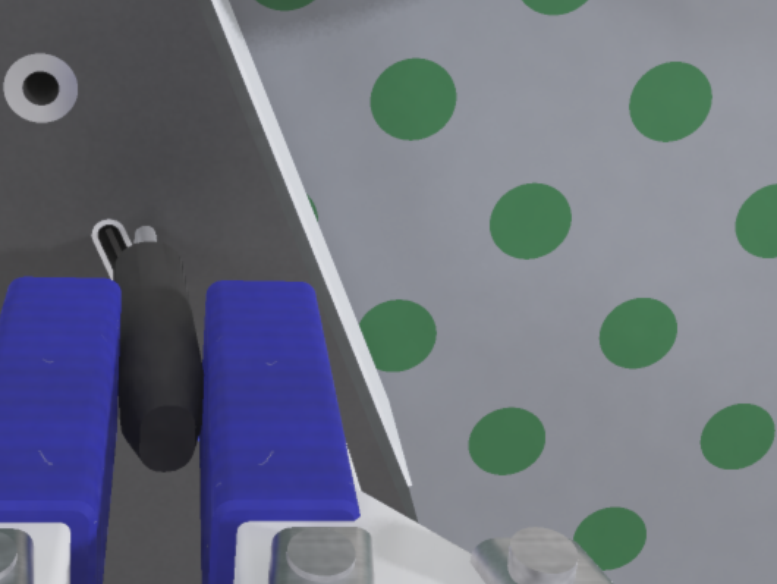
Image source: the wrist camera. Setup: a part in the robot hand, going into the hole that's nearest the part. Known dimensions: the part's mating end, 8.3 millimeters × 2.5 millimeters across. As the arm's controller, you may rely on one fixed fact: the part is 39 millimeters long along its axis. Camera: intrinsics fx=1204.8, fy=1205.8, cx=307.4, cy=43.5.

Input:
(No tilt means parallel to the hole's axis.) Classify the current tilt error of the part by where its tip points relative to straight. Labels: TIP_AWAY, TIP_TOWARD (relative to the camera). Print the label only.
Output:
TIP_AWAY

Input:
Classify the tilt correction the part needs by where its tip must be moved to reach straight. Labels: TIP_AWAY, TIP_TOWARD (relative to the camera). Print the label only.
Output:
TIP_TOWARD

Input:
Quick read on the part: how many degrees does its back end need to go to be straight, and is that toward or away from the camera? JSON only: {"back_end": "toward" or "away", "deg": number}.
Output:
{"back_end": "away", "deg": 2.7}

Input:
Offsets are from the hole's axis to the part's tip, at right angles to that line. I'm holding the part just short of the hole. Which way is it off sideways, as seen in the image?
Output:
Right.

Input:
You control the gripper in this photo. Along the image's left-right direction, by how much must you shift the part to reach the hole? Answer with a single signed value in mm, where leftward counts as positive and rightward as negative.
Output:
+3.1 mm

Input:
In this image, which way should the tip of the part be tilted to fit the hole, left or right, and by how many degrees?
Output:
Right, 4.8 degrees

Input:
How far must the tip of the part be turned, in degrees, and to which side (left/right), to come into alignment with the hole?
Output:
4.8 degrees, right

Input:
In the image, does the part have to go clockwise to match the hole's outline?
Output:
No.

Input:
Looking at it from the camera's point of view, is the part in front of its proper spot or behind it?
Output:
front

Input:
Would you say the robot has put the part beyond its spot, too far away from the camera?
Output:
No

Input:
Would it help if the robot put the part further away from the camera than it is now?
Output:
Yes
